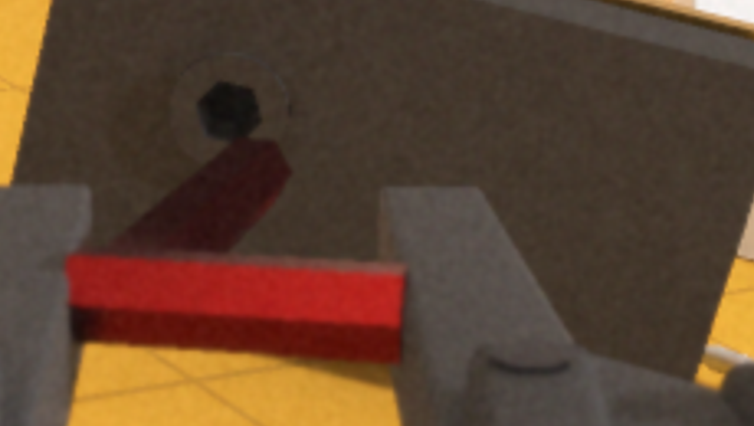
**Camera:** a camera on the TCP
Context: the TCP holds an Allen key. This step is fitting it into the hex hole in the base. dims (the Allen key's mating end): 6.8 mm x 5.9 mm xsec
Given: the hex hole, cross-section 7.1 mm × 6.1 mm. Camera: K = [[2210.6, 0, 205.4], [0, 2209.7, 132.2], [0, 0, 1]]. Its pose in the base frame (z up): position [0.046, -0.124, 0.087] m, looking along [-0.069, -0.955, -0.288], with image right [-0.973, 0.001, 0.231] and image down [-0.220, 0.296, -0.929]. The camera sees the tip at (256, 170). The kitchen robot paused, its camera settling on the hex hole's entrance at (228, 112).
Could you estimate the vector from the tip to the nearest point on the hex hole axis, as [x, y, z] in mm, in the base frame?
[3.7, -0.3, -1.6]
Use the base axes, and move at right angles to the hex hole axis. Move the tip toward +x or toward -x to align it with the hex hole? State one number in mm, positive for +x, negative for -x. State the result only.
4
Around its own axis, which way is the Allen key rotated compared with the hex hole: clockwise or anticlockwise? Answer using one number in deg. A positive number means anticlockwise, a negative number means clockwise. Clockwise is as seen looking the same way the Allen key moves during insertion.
13
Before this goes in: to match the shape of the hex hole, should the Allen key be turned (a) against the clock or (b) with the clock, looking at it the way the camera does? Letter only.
b
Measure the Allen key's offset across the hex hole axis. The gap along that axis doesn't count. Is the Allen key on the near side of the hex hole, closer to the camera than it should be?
Yes
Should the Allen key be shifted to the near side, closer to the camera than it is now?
No
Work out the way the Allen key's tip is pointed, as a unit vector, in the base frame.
[-0.22, -0.97, -0.11]
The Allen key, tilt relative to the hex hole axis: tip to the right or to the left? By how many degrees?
right, 8 degrees
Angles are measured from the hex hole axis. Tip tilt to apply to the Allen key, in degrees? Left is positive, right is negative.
+8°
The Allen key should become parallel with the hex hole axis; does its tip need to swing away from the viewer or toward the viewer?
toward
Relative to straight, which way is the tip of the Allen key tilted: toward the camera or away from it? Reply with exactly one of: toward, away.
away
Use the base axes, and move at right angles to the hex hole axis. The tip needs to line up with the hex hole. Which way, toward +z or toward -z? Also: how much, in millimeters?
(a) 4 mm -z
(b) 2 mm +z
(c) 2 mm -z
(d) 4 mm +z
c
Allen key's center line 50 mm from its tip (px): (135, 284)
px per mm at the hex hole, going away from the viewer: 9.6
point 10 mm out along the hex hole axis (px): (221, 140)
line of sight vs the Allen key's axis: 13 degrees
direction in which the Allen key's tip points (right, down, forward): [0.19, -0.14, 0.97]
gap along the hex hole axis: 22 mm
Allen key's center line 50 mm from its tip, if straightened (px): (213, 383)
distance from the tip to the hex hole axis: 4 mm
